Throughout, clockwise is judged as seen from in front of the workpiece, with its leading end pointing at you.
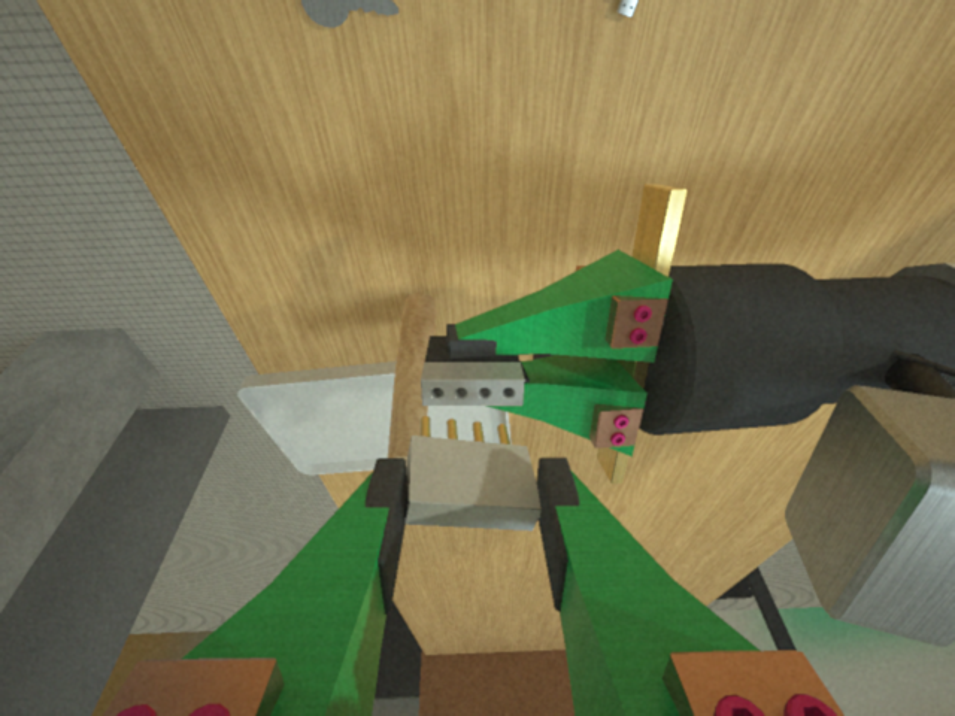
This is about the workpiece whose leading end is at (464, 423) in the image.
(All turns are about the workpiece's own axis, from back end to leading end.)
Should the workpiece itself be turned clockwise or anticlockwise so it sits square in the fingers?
clockwise
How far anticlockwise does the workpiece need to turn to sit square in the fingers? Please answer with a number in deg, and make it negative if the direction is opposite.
-13
